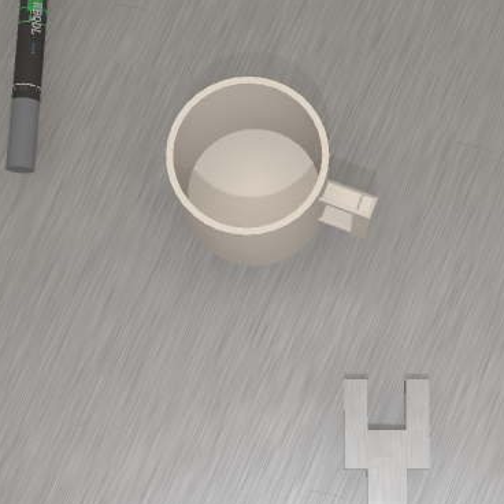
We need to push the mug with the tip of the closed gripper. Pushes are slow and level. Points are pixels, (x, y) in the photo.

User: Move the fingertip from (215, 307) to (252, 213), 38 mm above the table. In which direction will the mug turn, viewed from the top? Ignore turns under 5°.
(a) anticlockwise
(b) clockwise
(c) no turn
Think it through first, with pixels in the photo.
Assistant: In the photo, it goes mostly up.
The center of mass is at (262, 182).
The push's line passes through the center of mass.
Pushing up, through the center of mass, slides it with almost no turn.
Answer: c
